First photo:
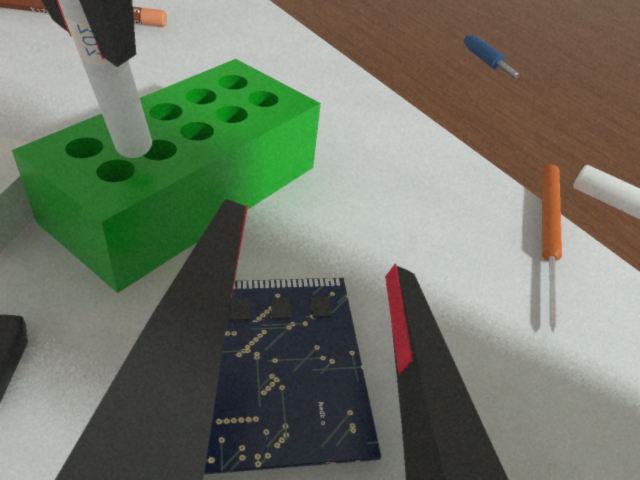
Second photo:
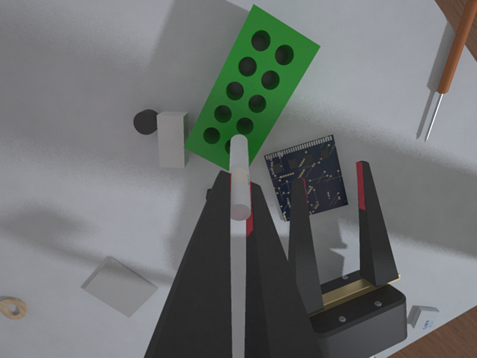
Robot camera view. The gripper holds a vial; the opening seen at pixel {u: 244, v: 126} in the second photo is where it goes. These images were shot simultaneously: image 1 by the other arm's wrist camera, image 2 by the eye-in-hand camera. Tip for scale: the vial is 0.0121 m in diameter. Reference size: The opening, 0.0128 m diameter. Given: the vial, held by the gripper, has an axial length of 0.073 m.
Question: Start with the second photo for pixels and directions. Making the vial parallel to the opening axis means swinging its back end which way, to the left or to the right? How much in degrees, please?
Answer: left, 1 degree
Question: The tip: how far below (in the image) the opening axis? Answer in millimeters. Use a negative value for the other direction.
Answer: 9
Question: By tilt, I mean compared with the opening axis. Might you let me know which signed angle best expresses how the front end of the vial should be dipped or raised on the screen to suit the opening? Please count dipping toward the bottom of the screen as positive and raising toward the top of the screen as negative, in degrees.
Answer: +16°
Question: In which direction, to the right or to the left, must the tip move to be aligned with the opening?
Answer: right
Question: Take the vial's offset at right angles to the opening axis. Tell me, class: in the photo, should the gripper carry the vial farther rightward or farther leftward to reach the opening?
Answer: It should carry it farther rightward.
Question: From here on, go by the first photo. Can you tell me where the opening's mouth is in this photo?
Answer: (158, 149)
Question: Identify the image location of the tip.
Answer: (134, 145)
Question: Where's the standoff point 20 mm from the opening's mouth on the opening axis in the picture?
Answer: (152, 100)
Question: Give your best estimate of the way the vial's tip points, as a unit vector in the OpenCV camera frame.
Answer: [-0.07, 0.50, 0.86]
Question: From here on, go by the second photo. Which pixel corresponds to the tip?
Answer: (239, 141)
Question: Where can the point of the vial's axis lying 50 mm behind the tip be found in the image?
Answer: (239, 185)
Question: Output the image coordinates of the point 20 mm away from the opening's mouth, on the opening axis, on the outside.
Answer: (244, 132)
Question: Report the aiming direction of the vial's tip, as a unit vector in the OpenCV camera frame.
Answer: [0.00, -0.61, 0.79]
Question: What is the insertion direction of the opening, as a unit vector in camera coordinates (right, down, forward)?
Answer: [0.02, -0.37, 0.93]
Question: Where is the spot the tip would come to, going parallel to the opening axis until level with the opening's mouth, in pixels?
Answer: (239, 138)
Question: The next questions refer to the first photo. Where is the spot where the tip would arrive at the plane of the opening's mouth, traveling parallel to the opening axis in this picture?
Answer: (136, 162)
